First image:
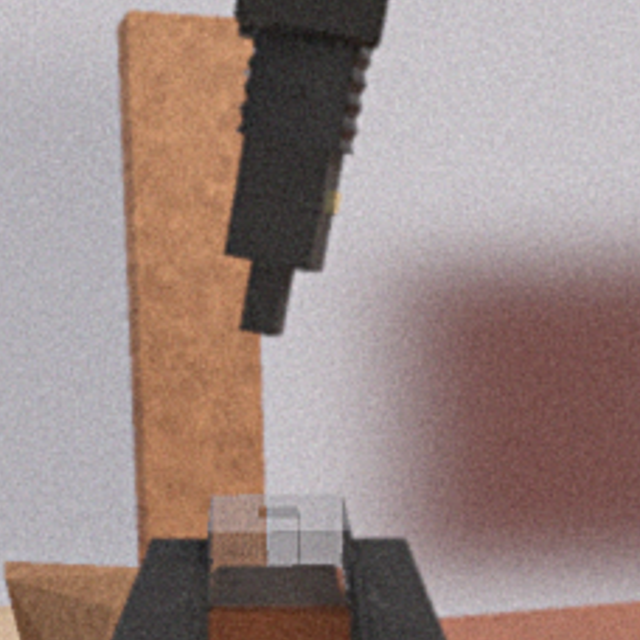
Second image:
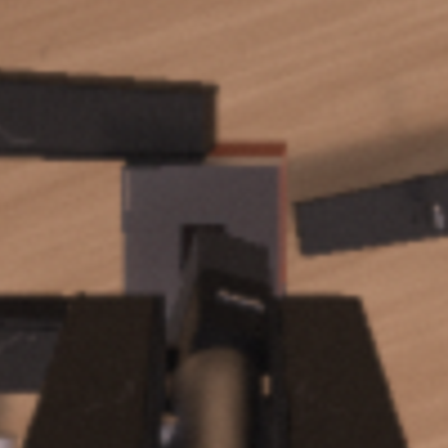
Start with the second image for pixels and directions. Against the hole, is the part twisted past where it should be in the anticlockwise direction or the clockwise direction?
clockwise
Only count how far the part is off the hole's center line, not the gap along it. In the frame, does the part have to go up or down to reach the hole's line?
It has to go down in the frame.
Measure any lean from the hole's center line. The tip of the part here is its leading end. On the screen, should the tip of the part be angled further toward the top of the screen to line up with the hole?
No
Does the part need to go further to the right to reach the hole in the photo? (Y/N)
N
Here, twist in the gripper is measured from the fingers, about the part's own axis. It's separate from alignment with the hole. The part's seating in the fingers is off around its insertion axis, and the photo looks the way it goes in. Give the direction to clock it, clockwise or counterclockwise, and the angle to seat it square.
counterclockwise, 16°
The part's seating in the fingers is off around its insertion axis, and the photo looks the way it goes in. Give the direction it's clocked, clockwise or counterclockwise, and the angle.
clockwise, 16°
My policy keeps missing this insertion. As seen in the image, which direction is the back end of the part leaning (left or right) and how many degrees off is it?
Right, 2 degrees
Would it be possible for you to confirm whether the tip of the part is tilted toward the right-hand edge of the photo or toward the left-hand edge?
It is tilted toward the left-hand edge.
